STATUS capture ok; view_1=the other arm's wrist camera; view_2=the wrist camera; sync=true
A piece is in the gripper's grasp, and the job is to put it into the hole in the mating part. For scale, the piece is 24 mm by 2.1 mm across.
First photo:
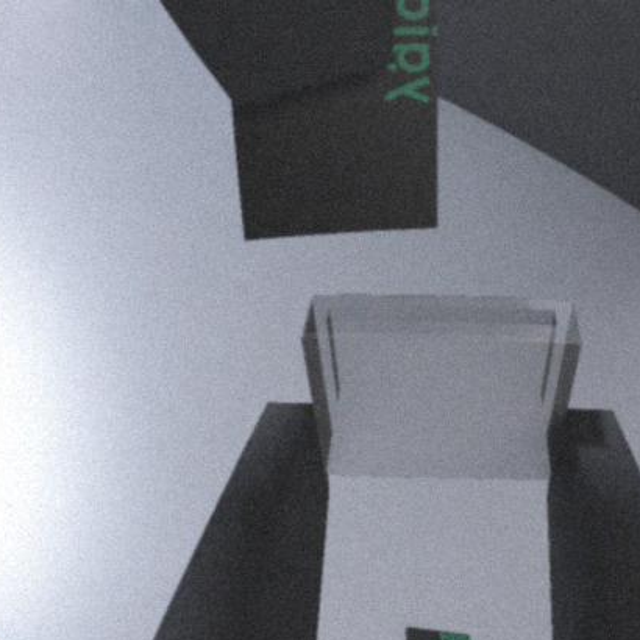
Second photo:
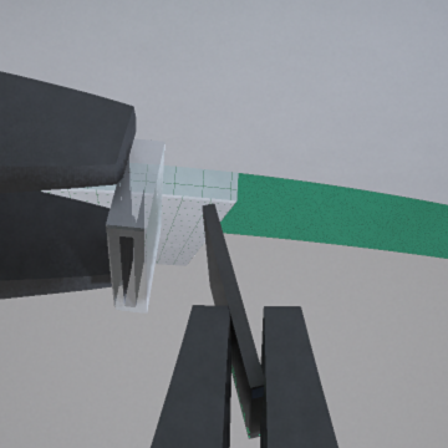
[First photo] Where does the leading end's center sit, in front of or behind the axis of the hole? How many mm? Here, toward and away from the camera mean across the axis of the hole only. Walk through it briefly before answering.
The first photo: leading end at [340, 231], hole at [441, 314]
The second photo: leading end at [211, 247], hole at [128, 275]
Let g be the gap along the axis, d the offset away from the first photo's camera, and s the offset to the right in the first photo
s ≈ -11.1 mm
In the first photo it looks 10.3 mm out along the axis: 0.78 g + 0.62 d + 0.06 s = 10.3
In the second photo it looks 13.5 mm across the axis (right is positive): 0.97 d + 0.24 s = 13.5
Solving: g = 0.8 mm, d = 16.7 mm
Answer: behind, 16.7 mm
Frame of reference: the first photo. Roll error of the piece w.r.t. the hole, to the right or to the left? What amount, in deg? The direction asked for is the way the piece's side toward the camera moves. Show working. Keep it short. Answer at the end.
Across its leading end, its midline runs from [245, 239] to [436, 226]
Matched to the hole, that would run from [248, 235] to [437, 230]
So it's rolled about 9° to the right
Answer: right, 9°
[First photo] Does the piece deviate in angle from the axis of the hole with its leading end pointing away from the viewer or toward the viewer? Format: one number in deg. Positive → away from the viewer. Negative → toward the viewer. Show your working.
If it were straight, the piece would be seen about 59° from end-on
It's seen about 75° from end-on
Its rear end leans 75 - 59 = 16° away from the viewer, so its leading end points toward the viewer
Answer: -16
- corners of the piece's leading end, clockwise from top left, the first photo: [246, 237], [435, 224], [437, 229], [244, 241]
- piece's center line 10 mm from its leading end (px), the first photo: [336, 153]
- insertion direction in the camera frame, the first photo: [0.00, 0.64, 0.77]
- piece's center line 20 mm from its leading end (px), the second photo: [237, 346]
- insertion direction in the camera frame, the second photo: [0.05, -0.87, 0.48]
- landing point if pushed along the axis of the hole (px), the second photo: [212, 244]
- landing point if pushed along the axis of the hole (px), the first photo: [341, 236]
